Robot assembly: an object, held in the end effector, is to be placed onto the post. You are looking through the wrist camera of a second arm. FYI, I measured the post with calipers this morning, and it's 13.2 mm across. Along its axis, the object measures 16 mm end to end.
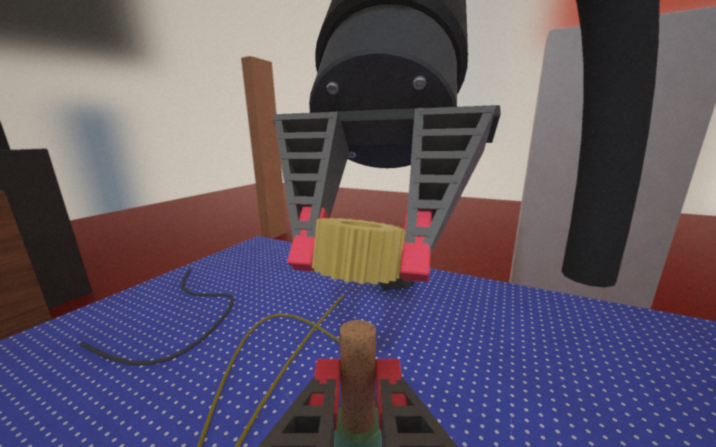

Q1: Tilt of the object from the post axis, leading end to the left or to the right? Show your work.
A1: Leading end at (355, 270)
10 mm back along its center line: (359, 241)
If it were straight, that would be at (355, 241)
The difference has a component of 3.4 px to the right
At about 2.99 px/mm, that's 3.4 / 2.99 = 1.1 mm
Its tail end leans asin(1.1 / 10) = 6° that way, so its leading end points to the left
=> left
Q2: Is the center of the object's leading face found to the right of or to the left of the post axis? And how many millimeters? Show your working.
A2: Leading end at (355, 270), post at (358, 329)
Gap along the axis ≈ 24.0 mm
Pushed straight on, it lands at (355, 333)
Its miss has a component of 2.0 px to the left
Scale that way ≈ 2.77 px/mm
Offset = 2.0 / 2.77 = 0.7 mm
=> left, 0.7 mm
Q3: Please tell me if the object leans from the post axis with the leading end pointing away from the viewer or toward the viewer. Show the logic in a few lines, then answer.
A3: Leading end at (355, 270)
10 mm back along its center line: (359, 241)
If it were straight, that would be at (355, 241)
The difference has a component of 0.8 px away from the viewer
At about 0.79 px/mm, that's 0.8 / 0.79 = 1.0 mm
Its tail end leans asin(1.0 / 10) = 6° that way, so its leading end points toward the viewer
=> toward
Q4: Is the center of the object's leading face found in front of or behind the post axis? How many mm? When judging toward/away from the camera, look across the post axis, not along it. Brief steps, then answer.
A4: Leading end at (355, 270), post at (358, 329)
Gap along the axis ≈ 24.0 mm
Pushed straight on, it lands at (355, 333)
Its miss has a component of 4.2 px toward the viewer
Scale that way ≈ 1.57 px/mm
Offset = 4.2 / 1.57 = 2.7 mm
=> in front, 2.7 mm
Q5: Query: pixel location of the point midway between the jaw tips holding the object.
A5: (355, 272)
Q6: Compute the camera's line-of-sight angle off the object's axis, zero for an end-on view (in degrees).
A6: 75 deg
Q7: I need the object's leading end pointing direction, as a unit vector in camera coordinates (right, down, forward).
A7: [-0.11, 0.99, 0.10]
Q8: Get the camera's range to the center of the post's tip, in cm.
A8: 11.4 cm
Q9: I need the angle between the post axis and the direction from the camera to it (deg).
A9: 58 deg
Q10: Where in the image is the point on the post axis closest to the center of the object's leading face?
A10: (358, 267)
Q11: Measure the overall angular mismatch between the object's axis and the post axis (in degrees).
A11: 9 deg
